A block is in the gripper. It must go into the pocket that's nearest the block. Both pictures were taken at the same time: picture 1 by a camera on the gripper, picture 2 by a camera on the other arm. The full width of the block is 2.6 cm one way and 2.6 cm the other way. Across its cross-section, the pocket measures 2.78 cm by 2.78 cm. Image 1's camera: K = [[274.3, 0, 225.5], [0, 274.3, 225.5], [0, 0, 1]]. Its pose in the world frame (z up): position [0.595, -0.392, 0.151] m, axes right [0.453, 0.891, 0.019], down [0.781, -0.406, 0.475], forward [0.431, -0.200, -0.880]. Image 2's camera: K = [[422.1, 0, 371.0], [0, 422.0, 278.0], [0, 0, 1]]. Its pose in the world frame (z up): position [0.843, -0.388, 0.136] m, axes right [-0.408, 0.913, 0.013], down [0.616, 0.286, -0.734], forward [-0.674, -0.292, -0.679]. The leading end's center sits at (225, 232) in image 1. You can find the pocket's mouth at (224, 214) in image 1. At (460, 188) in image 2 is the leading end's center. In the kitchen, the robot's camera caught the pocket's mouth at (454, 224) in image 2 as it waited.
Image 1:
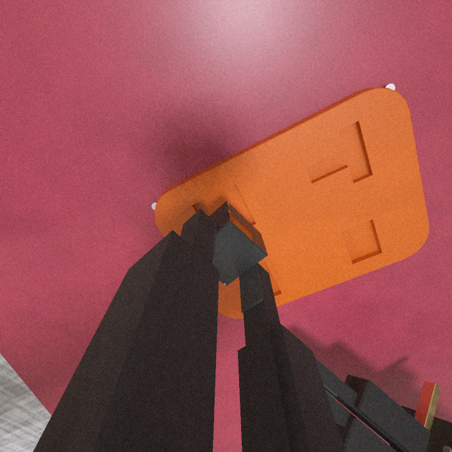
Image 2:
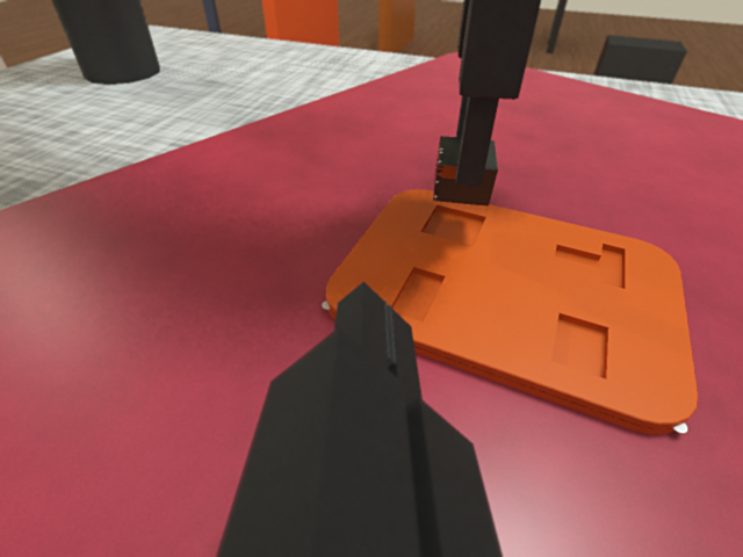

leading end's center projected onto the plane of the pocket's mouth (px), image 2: (454, 223)
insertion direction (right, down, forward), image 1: [-0.02, -0.48, 0.88]
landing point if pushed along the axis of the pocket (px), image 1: (224, 214)
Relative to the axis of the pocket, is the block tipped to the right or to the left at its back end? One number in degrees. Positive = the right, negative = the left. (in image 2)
+1
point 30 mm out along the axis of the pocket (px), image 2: (463, 172)
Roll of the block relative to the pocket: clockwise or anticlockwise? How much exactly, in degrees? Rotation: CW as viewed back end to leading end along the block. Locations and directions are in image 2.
anticlockwise, 16°
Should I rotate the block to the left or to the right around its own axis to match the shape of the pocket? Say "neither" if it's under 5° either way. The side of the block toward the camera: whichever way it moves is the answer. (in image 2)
left
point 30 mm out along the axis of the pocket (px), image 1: (225, 242)
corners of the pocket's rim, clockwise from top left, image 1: (191, 205), (235, 184), (256, 223), (214, 242)
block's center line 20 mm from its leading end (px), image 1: (228, 255)
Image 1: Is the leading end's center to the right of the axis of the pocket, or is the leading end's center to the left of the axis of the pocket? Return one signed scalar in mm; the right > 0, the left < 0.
0
